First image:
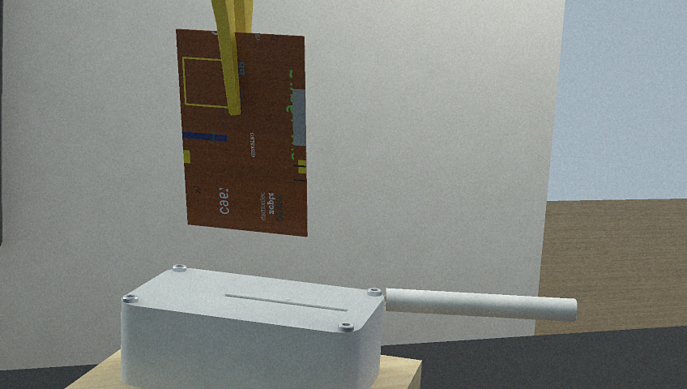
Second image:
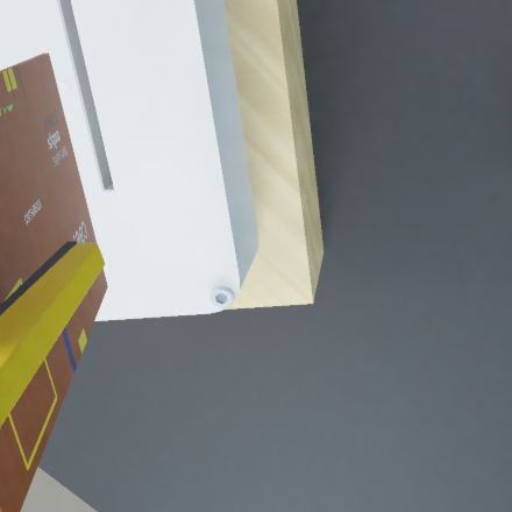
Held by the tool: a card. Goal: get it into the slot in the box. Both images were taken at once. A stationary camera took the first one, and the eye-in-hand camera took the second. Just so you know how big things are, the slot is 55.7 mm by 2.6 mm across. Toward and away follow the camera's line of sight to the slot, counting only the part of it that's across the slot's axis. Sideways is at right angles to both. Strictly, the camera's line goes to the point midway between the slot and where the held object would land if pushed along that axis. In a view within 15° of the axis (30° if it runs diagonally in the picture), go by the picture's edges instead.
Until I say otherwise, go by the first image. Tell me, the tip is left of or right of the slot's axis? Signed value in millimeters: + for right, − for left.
-17.6
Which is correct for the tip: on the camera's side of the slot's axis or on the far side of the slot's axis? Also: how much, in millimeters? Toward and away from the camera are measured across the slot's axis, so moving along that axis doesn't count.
Camera's side, 1.5 mm
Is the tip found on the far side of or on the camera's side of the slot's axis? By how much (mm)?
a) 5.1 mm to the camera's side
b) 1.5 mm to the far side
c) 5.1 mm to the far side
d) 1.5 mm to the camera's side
d
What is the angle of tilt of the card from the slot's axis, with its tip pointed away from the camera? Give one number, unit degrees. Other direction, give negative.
10
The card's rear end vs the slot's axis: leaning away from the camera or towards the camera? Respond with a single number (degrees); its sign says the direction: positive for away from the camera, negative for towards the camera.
-10
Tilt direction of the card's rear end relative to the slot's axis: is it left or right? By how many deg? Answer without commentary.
Left, 4°
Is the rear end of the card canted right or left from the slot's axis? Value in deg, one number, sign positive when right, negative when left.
-4
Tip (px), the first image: [246, 230]
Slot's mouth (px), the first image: [284, 302]
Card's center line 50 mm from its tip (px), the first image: [242, 118]
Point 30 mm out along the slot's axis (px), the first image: [287, 235]
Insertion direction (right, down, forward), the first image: [-0.05, 0.98, 0.20]
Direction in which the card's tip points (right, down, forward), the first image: [0.00, 0.93, 0.37]
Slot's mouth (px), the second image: [84, 85]
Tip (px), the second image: [78, 178]
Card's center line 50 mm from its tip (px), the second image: [20, 255]
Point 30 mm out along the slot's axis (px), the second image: [30, 103]
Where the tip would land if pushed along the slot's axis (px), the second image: [126, 147]
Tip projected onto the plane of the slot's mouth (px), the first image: [244, 302]
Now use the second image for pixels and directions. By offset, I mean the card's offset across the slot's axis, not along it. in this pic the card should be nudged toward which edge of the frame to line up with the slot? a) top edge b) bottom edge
a
